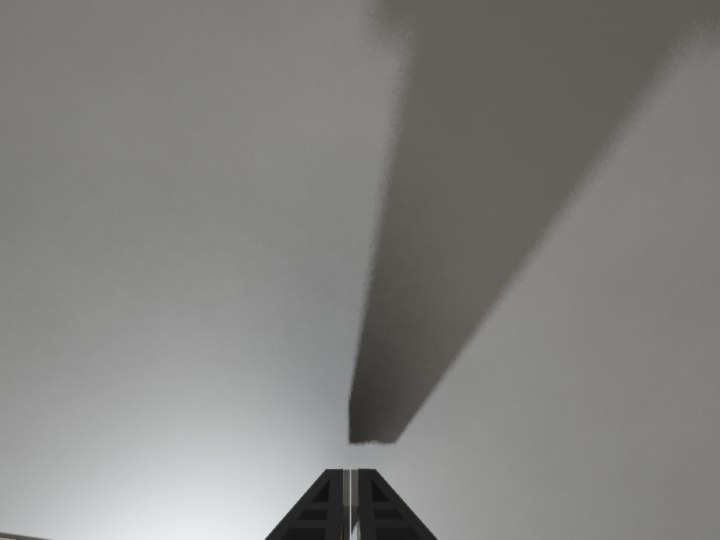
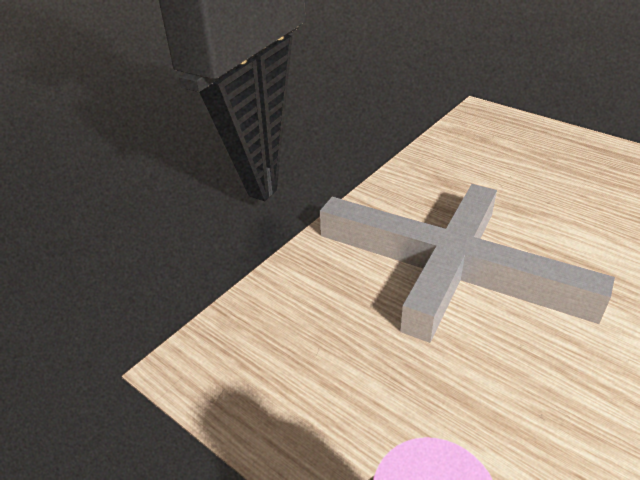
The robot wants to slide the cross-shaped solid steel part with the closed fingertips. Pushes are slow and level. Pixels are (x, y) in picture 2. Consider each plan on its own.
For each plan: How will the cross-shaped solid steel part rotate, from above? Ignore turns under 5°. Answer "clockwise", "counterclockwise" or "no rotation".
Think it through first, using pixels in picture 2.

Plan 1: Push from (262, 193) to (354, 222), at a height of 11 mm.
Center of mass: (453, 254)
The line of the push goes through the center of mass.
That leaves almost no lever to turn it.
Answer: no rotation

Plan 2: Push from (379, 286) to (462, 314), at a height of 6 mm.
Center of mass: (453, 254)
Looking along the push, its line passes 37 mm right of the center of mass.
Pushing on the right turns it counterclockwise.
Answer: counterclockwise

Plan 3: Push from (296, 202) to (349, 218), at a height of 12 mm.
Center of mass: (453, 254)
Looking along the push, its line passes 1 mm left of the center of mass.
That leaves almost no lever to turn it.
Answer: no rotation
